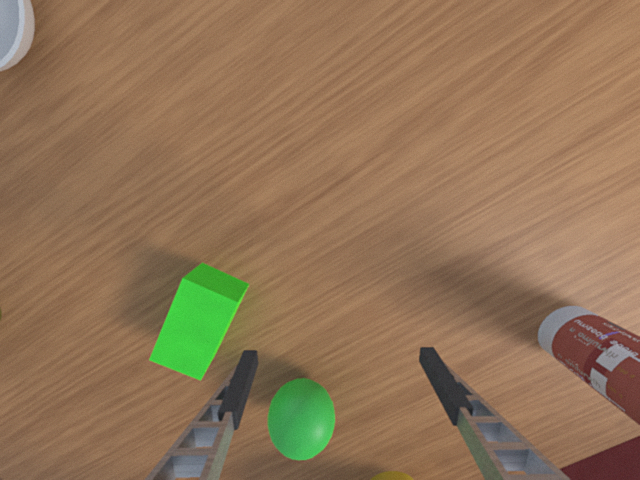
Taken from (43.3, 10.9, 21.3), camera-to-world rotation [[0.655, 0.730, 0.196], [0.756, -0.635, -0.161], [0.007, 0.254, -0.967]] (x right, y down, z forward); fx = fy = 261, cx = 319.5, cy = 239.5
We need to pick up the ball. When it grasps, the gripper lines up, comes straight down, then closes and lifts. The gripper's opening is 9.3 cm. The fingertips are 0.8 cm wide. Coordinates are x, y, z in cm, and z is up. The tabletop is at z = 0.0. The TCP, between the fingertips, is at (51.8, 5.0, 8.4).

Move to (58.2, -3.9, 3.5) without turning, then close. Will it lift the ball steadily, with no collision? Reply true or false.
true

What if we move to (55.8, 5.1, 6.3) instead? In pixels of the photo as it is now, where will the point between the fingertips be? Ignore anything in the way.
(374, 371)

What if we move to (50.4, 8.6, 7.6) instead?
(369, 295)

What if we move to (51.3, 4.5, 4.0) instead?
(324, 313)

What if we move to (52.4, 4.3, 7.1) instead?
(334, 353)

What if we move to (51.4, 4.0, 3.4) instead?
(319, 314)

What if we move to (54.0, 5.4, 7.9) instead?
(366, 369)

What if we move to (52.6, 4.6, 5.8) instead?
(338, 339)
